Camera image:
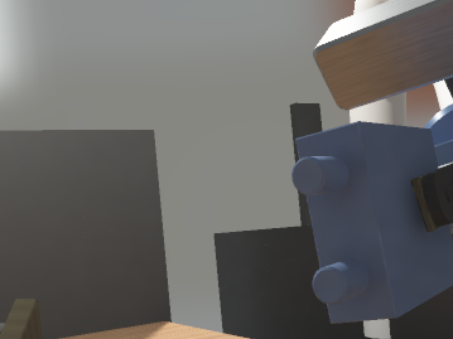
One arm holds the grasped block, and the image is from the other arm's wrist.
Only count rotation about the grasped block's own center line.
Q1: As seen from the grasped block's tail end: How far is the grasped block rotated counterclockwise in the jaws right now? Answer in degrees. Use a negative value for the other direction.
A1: 5
